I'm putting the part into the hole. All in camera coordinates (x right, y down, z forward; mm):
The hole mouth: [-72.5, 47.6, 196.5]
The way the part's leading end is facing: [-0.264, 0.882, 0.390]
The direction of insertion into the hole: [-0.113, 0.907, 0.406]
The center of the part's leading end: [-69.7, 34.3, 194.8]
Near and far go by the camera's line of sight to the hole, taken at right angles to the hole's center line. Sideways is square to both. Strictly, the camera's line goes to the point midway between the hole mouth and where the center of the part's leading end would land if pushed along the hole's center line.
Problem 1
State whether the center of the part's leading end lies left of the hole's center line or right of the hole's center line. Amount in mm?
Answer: Right, 2.6 mm

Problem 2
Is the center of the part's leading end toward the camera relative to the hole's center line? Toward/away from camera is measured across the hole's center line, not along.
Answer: No

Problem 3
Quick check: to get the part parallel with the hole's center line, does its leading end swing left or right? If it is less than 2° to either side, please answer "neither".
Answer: Right
